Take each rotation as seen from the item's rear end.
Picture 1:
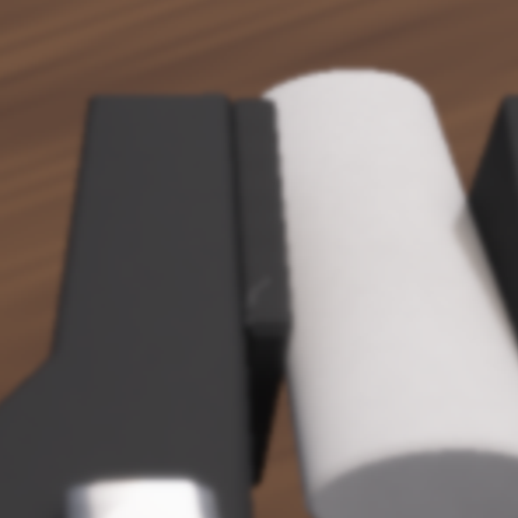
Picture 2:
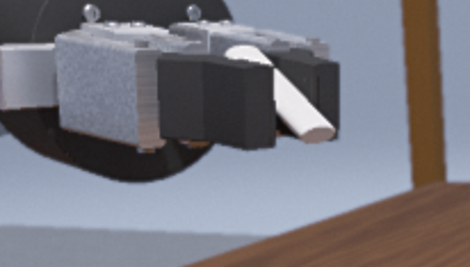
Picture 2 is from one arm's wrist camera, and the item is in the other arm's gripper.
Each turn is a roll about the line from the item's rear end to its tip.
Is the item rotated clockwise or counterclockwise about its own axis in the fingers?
counterclockwise
